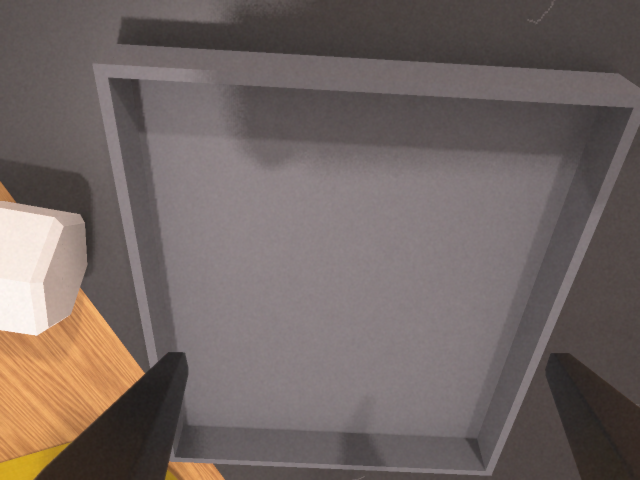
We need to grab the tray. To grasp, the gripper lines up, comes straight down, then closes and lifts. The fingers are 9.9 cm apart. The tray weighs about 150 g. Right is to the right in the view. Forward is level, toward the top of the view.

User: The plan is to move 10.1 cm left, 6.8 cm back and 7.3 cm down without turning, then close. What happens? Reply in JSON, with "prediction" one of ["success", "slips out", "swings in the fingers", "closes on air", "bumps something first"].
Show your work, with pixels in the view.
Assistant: Open fingertips: (27, 341) and (238, 341)
Their height above the table: 0.9 cm
Way in: clear.
The fingers overlap it by 1.3 cm from their tips.
Width at the pads: 0.4 cm
Once gripped, the pads press on it head-on.
Weight: about 150 g
Center of mass: (345, 299), 8.8 cm horizontally from the middle of where it's gripped
The pads can hold that.
Answer: {"prediction": "success"}
